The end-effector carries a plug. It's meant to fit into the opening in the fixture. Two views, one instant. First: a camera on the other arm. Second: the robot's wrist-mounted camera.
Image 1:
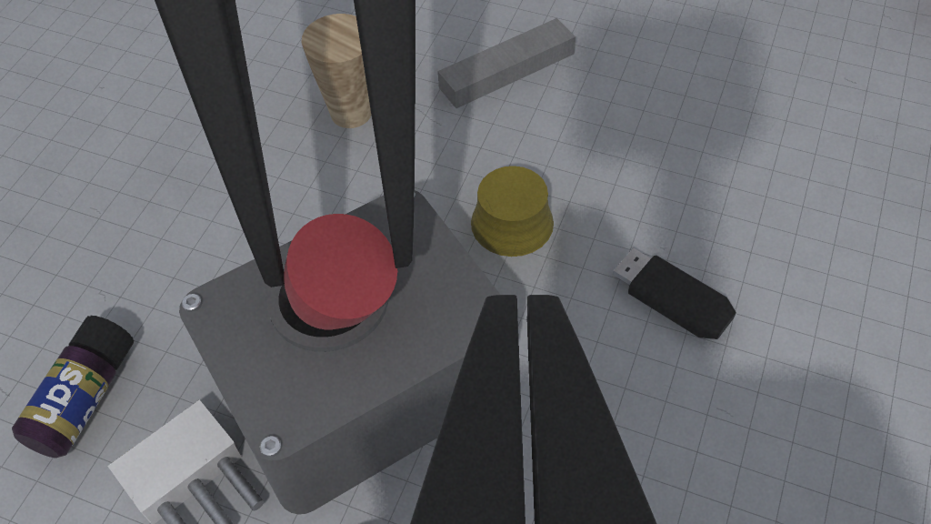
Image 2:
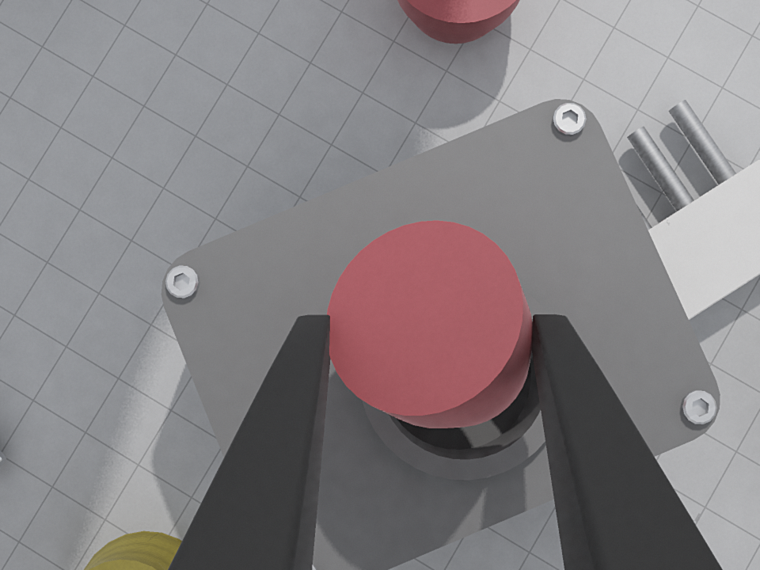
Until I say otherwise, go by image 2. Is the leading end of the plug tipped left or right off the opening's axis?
Right
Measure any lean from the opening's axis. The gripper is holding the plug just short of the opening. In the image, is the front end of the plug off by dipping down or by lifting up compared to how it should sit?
down
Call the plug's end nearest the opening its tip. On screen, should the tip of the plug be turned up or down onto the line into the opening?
up
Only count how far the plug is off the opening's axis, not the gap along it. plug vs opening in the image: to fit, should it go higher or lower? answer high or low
low
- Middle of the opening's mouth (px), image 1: (327, 294)
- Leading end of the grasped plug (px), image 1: (326, 292)
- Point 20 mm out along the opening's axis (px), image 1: (317, 260)
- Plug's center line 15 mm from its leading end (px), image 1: (336, 277)
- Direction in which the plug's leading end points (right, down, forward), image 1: [-0.33, 0.34, 0.88]
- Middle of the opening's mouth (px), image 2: (463, 374)
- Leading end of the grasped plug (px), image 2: (462, 360)
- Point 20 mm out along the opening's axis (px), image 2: (469, 373)
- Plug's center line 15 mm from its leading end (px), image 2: (439, 335)
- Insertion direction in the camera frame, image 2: [0.03, 0.09, 1.00]
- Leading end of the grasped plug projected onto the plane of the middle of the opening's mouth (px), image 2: (460, 360)
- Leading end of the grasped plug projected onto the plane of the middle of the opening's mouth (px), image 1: (329, 301)
